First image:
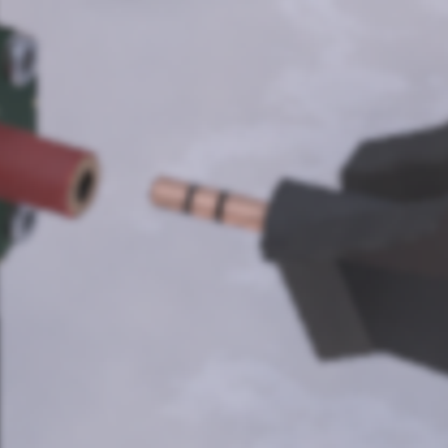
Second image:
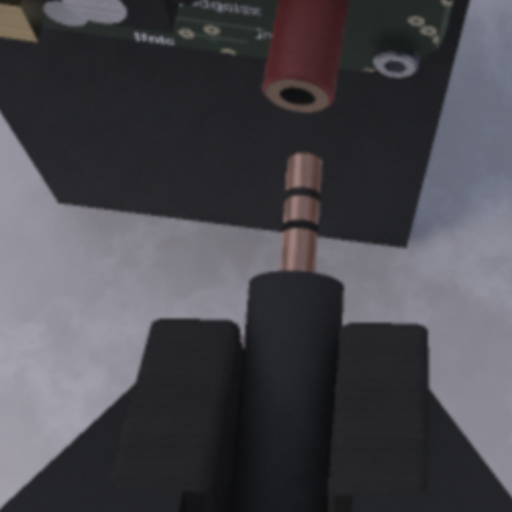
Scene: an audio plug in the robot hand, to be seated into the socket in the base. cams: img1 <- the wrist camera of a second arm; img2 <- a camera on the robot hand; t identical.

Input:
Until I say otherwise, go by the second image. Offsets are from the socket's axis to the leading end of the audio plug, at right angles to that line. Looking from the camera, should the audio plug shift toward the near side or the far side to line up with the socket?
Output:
Far side
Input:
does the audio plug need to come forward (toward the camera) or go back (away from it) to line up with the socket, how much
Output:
back, 0.9 mm
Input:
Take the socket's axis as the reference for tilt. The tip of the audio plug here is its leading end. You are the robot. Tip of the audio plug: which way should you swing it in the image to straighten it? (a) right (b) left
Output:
a
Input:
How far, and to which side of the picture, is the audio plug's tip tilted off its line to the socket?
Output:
5° to the left
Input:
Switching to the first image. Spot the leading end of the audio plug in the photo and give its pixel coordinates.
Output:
[153, 190]
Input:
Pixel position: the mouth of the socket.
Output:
[84, 186]
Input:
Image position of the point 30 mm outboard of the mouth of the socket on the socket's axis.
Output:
[338, 261]
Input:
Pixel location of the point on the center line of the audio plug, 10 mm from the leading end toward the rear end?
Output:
[240, 211]
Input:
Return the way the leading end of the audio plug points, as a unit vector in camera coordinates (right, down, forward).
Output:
[-0.92, -0.25, 0.29]
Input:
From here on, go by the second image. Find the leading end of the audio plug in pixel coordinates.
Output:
[305, 156]
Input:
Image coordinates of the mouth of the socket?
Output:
[297, 96]
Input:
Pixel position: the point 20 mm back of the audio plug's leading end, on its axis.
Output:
[292, 345]
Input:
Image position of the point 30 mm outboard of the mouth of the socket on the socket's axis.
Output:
[250, 370]
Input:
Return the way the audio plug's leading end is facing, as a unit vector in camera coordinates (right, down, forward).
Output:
[0.01, -0.92, 0.39]
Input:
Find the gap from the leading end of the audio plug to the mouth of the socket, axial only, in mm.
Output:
7.3
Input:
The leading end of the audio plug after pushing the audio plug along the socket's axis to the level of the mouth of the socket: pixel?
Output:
[315, 95]
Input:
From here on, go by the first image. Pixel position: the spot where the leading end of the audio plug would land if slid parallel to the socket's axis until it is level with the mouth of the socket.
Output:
[93, 172]
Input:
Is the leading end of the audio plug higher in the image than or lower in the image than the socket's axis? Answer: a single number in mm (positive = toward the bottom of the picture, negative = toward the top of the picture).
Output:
-1.7
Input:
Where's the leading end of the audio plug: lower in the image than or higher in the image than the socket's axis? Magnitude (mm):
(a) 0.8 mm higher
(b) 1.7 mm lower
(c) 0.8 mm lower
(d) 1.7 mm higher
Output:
d
